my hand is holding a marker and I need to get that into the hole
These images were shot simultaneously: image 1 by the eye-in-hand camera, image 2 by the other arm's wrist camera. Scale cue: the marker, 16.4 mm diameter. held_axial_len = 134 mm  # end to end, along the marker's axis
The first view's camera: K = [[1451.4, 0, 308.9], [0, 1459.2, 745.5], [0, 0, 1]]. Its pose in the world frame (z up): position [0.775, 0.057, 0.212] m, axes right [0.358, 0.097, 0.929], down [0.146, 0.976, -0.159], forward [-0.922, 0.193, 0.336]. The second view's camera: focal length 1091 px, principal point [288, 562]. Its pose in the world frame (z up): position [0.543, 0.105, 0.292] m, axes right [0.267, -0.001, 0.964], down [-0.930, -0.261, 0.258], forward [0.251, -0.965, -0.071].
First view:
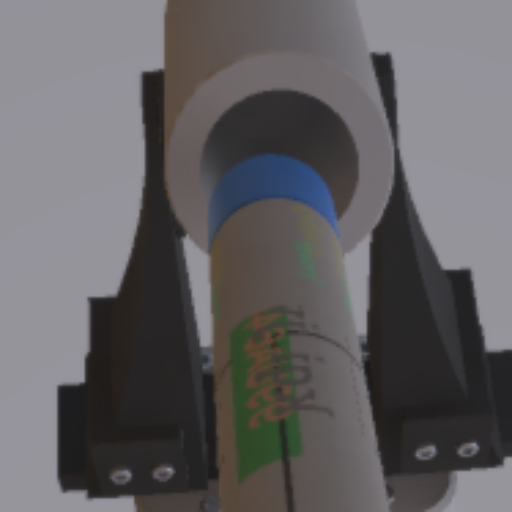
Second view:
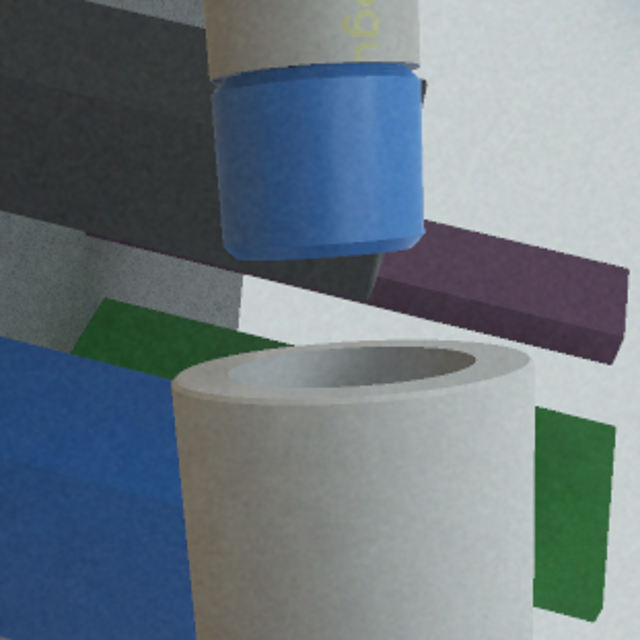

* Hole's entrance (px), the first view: [279, 171]
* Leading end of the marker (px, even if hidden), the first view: [270, 214]
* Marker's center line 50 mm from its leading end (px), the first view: [294, 427]
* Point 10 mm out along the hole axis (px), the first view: [284, 204]
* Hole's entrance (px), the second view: [350, 365]
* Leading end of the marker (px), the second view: [324, 252]
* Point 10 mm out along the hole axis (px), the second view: [345, 244]
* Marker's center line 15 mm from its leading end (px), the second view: [313, 52]
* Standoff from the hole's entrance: 10 mm
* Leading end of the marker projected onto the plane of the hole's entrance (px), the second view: [330, 368]
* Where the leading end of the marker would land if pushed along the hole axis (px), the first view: [266, 182]

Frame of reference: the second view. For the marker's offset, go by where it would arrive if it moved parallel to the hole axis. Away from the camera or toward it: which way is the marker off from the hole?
toward

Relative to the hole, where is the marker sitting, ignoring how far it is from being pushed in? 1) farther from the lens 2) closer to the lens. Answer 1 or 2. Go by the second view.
2
